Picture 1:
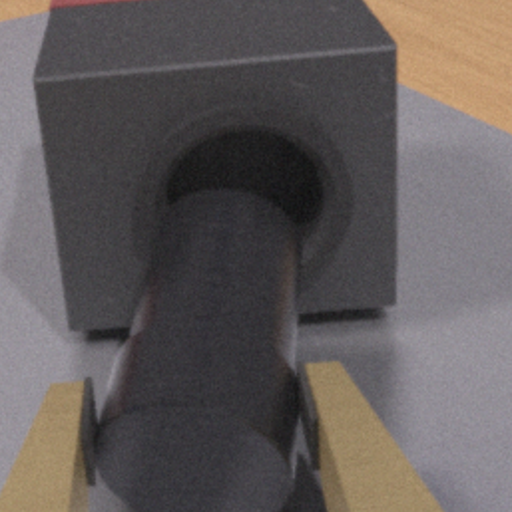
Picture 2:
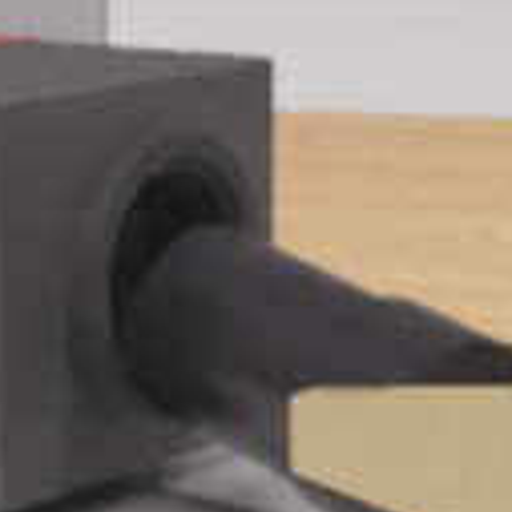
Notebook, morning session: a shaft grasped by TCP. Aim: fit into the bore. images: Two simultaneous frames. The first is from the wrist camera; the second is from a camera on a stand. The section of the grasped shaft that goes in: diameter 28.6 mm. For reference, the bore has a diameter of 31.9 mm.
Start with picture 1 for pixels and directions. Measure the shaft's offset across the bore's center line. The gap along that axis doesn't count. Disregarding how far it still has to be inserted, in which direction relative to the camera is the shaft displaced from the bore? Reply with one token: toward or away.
away
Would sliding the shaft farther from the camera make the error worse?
Yes
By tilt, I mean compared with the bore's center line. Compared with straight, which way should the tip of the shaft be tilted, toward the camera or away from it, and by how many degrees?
Away from the camera, 11°
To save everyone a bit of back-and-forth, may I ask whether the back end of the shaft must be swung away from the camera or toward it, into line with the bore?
Toward
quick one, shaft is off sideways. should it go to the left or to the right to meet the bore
to the right
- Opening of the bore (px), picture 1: [244, 207]
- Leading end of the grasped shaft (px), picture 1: [228, 246]
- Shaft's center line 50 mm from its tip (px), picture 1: [192, 461]
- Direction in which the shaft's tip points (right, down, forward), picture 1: [0.19, -0.58, 0.79]
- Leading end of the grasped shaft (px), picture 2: [197, 317]
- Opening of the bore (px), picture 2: [181, 275]
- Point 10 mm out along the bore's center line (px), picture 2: [236, 282]
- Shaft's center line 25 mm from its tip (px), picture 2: [316, 378]
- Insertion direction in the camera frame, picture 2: [-0.80, -0.01, 0.60]
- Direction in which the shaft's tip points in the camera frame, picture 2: [-0.64, -0.22, 0.74]
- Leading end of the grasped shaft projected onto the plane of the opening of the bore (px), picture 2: [165, 313]
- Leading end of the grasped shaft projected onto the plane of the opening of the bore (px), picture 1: [225, 231]
